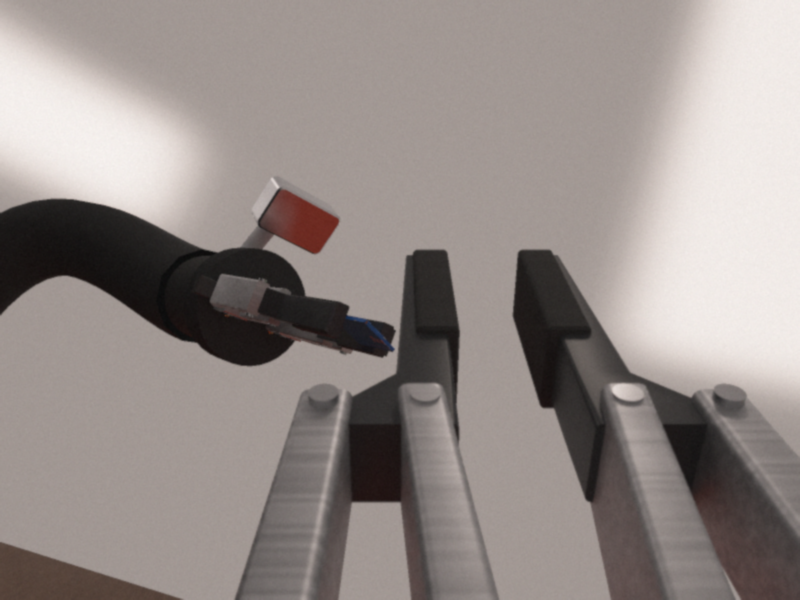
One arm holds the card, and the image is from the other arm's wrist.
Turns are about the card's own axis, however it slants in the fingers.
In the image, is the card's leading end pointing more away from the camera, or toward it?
toward
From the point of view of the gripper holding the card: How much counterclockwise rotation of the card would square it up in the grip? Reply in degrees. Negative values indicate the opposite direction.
-19
